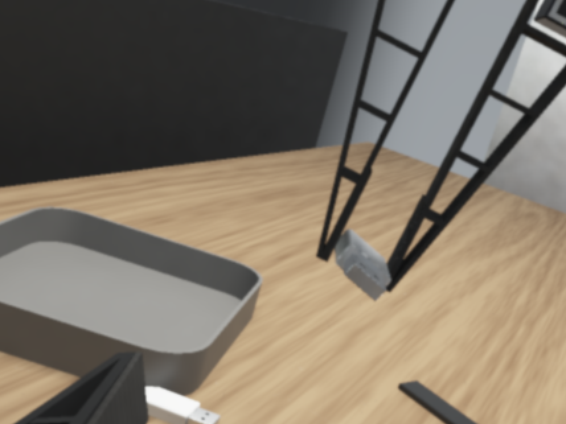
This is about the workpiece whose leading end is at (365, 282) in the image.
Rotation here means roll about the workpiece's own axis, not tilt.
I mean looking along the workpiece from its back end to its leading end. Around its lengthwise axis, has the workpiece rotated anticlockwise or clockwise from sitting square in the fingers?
Anticlockwise

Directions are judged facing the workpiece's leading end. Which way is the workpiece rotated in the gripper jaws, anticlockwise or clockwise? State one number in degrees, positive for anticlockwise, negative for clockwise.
-16

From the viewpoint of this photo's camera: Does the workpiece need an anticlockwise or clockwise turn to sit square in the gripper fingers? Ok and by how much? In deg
Anticlockwise, 16°

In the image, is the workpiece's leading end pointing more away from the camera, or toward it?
Toward

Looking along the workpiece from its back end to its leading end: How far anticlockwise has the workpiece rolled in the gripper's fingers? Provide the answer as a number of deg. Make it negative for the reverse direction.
16
